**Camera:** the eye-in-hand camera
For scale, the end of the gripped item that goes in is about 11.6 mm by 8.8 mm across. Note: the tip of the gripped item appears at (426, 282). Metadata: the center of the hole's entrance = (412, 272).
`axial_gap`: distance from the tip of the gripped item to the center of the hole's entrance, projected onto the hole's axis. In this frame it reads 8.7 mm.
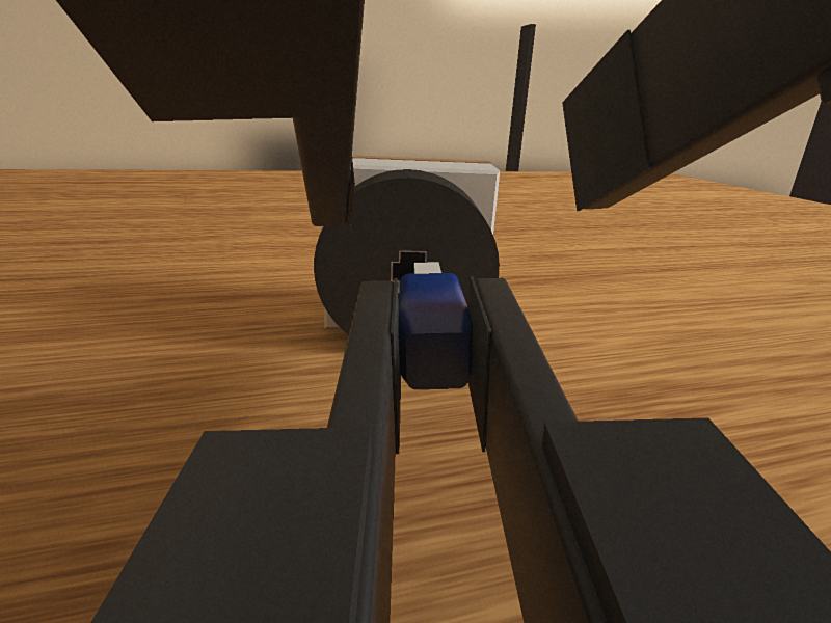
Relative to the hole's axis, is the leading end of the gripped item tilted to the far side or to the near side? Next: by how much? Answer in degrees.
Far side, 3°

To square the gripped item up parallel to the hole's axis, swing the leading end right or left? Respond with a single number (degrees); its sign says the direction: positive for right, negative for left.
0
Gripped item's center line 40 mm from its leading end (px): (434, 340)
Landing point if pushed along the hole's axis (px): (425, 272)
